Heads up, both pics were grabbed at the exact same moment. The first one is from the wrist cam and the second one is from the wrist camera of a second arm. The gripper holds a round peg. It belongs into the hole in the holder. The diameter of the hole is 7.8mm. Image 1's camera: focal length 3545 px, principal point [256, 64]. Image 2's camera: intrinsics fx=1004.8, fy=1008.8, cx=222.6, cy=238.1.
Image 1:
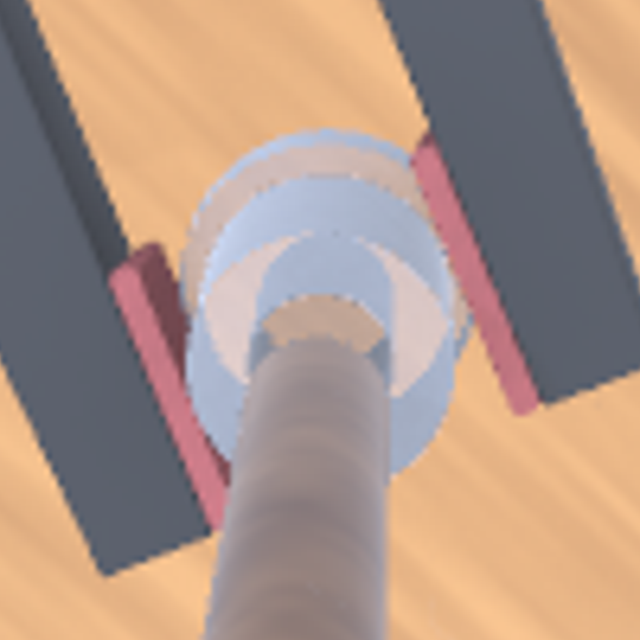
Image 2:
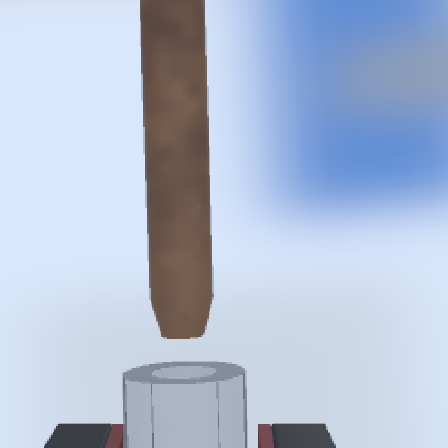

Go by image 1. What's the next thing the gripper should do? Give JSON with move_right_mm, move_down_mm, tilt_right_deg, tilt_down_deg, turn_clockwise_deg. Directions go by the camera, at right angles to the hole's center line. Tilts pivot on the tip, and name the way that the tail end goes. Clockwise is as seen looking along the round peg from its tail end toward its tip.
{"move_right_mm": 0.0, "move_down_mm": 0.0, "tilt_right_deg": 0, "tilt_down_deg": 0, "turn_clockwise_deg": 0}
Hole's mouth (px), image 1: [320, 365]
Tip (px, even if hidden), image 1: [318, 385]
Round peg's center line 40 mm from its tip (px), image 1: [295, 631]
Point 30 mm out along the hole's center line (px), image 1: [305, 530]
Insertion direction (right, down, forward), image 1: [0.04, -0.16, 0.99]
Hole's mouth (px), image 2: [184, 372]
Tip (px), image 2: [182, 335]
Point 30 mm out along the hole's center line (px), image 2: [175, 109]
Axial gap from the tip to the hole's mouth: 4.2 mm
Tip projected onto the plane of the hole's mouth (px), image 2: [184, 372]
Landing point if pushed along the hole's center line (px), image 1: [320, 365]
